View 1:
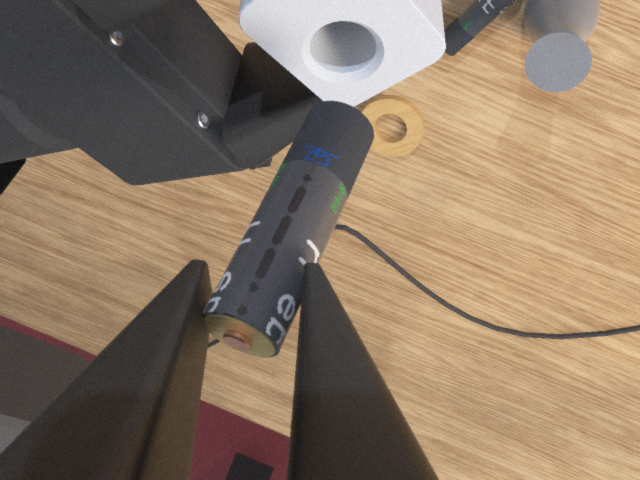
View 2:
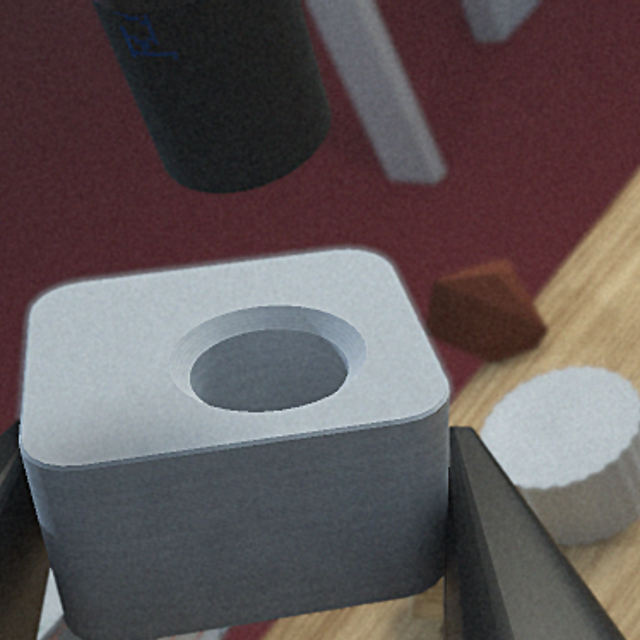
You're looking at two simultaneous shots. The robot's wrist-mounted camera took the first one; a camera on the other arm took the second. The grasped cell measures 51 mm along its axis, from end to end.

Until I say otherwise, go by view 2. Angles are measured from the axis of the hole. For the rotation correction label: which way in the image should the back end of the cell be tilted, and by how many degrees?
Right, 12°
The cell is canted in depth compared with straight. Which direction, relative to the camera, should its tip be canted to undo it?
Toward the camera
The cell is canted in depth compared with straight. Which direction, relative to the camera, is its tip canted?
Away from the camera
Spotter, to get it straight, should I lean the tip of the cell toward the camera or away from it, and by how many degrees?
Toward the camera, 15°
